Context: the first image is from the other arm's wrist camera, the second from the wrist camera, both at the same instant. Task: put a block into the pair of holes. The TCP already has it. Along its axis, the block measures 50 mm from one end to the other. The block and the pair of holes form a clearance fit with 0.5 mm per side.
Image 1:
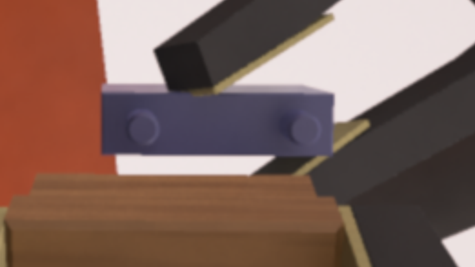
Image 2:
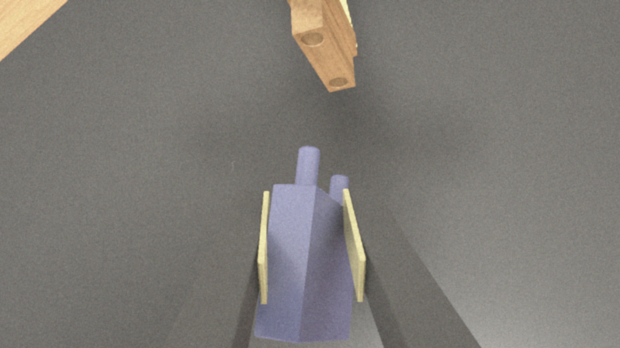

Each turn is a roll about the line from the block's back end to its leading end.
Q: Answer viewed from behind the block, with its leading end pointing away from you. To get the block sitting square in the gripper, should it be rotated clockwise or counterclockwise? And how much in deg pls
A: 21.8° clockwise

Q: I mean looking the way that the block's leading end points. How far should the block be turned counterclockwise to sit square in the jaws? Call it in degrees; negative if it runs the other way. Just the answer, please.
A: -21.8
